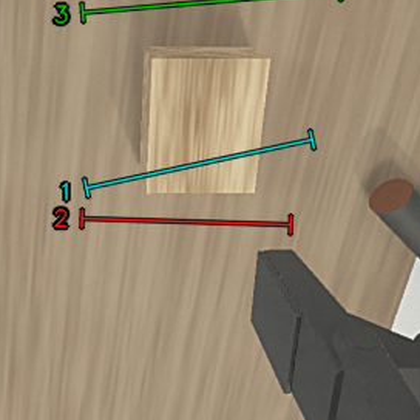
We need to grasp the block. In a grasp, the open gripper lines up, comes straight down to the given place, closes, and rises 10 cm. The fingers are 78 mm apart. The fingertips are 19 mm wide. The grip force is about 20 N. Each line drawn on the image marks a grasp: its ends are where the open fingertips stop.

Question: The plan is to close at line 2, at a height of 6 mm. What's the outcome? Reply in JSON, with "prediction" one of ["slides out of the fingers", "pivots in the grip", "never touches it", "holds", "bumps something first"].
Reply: {"prediction": "never touches it"}
